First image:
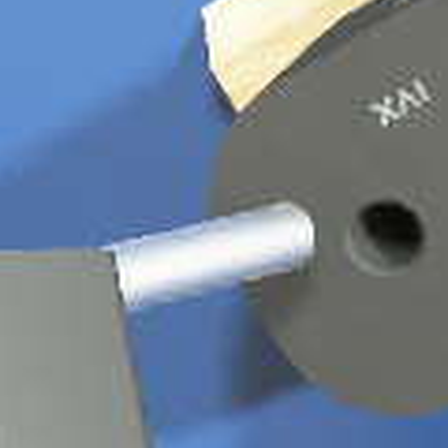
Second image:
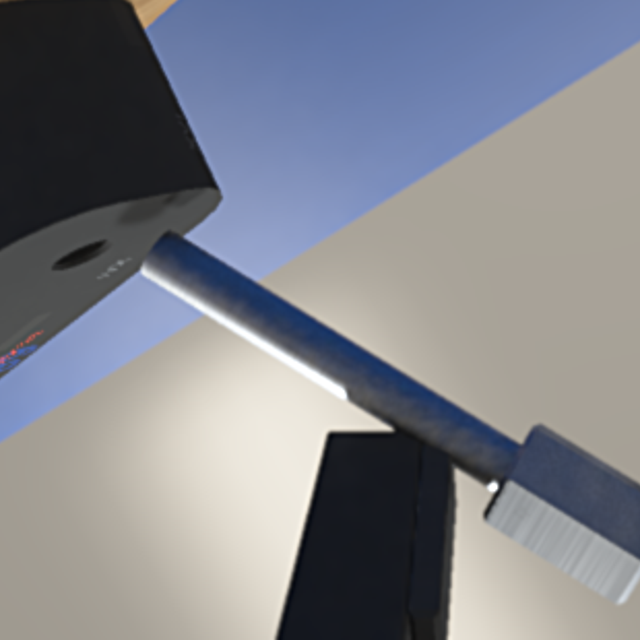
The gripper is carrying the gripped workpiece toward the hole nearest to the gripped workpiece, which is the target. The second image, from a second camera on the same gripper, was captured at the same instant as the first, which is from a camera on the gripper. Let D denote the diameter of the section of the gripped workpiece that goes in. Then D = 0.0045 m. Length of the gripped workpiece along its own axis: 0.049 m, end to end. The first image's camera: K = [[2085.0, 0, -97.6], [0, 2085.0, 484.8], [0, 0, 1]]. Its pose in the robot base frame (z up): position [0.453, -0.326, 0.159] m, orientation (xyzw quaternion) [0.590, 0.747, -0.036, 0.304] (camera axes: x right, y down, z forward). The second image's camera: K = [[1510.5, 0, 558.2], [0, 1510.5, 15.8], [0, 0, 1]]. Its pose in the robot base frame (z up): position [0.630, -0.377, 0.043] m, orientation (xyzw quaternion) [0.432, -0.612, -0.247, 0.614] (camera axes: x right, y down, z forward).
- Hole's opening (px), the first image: (384, 238)
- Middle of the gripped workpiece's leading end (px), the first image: (291, 234)
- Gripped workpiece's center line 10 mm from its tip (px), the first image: (178, 263)
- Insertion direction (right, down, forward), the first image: [0.42, -0.43, 0.80]
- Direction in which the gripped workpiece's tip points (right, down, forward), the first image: [0.83, -0.25, 0.49]
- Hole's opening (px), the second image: (82, 255)
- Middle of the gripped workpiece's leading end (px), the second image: (157, 252)
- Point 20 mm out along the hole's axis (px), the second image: (176, 466)
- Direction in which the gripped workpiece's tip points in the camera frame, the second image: [-0.86, -0.49, 0.13]
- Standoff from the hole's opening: 2.7 mm
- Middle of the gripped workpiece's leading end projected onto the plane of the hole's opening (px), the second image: (144, 224)
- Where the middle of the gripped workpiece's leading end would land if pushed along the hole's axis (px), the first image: (302, 222)
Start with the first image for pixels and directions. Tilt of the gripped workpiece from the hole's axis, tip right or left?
Right
